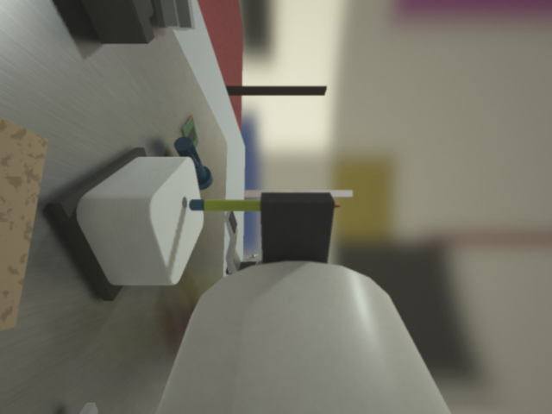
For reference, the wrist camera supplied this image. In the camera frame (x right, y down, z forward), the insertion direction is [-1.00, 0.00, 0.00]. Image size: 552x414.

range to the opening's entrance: 15.5 cm
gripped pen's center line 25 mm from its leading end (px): (231, 205)
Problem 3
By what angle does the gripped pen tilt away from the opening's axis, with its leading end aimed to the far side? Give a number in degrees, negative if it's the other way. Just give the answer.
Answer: 0
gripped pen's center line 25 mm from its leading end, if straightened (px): (231, 205)
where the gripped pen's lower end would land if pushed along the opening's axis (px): (185, 205)
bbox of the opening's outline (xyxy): [182, 196, 187, 210]
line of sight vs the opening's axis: 69°
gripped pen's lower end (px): (190, 205)
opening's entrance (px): (184, 203)
